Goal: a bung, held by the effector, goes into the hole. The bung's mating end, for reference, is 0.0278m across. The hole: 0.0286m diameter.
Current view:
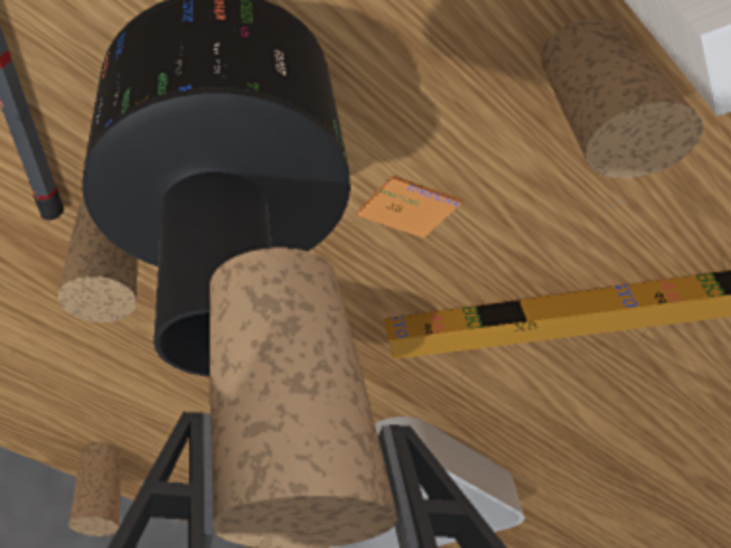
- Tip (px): (272, 283)
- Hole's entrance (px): (216, 345)
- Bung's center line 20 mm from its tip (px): (284, 379)
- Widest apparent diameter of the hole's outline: 115 px
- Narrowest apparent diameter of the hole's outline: 62 px
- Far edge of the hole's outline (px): (218, 374)

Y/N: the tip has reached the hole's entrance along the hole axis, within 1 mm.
No
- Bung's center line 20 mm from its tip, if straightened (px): (280, 375)
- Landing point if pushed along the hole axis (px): (269, 246)

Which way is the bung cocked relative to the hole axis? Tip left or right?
Left

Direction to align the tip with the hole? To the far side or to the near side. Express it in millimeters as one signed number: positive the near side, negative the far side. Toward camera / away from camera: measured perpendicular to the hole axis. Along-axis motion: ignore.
-39

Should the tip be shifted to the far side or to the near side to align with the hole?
Far side

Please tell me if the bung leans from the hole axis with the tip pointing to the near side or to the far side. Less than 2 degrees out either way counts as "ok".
Near side

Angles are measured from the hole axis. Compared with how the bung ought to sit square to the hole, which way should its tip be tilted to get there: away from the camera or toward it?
Away from the camera
